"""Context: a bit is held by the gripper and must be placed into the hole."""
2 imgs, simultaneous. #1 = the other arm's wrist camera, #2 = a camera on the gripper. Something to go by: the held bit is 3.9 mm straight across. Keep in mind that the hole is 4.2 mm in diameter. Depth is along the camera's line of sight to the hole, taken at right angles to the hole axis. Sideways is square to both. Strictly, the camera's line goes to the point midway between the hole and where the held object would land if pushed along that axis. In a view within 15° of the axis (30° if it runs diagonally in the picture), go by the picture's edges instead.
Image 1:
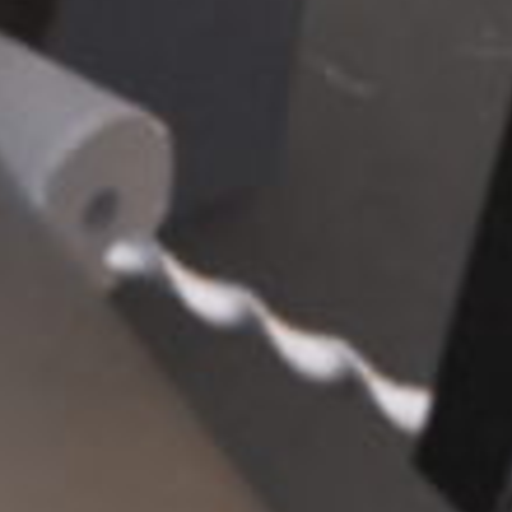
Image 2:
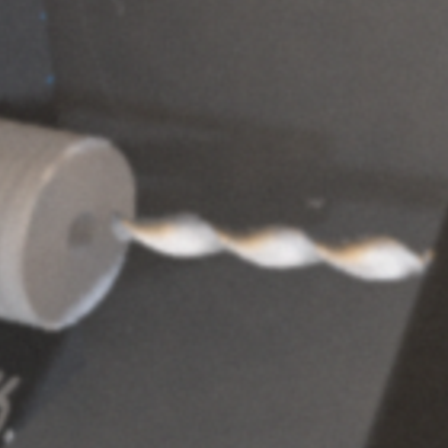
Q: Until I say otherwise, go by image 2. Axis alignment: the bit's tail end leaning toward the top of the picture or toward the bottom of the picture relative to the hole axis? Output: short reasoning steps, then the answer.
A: Leading end at x=119, y=226
30 mm back along its center line: x=412, y=260
If it were straight, that would be at x=409, y=287
The difference has a component of 26.0 px toward the top of the picture
At about 11.42 px/mm, that's 26.0 / 11.42 = 2.3 mm
Its tail end leans asin(2.3 / 30) = 4° that way, so its leading end points toward the bottom of the picture
=> Up

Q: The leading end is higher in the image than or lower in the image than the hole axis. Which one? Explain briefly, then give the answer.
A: Leading end at x=119, y=226, hole at x=82, y=233
Gap along the axis ≈ 2.5 mm
Pushed straight in, it lands at x=96, y=221
Its miss has a component of 14.5 px toward the top of the picture
Scale that way ≈ 10.8 px/mm
Offset = 14.5 / 10.8 = 1.3 mm
=> Higher

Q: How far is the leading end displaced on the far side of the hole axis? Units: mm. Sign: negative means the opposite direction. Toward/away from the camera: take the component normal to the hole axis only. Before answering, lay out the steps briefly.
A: Image 2: leading end at x=119, y=226, hole at x=82, y=233
Image 1: leading end at x=120, y=248, hole at x=101, y=211
Let g be the gap along the axis, d the offset away from image 2's camera, and s the offset downward in image 2
s ≈ -1.3 mm
In image 2 it looks 3.1 mm out along the axis: 0.84 g + 0.54 d = 3.1
In image 1 it looks 1.9 mm across the axis (down is positive): 1.0 d + 0.01 s = 1.9
Solving: g = 2.5 mm, d = 1.9 mm
=> 1.9
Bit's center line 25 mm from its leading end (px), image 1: x=367, y=383
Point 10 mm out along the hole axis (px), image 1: x=190, y=262
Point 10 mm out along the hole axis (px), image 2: x=175, y=252
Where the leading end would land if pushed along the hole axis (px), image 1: x=98, y=235

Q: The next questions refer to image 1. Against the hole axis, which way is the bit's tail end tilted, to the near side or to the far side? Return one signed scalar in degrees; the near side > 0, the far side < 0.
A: -4

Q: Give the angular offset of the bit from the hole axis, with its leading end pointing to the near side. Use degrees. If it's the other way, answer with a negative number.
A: 4

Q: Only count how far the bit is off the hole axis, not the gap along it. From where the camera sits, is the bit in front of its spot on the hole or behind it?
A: behind

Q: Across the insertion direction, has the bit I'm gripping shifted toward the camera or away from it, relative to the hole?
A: It has shifted away from the camera.
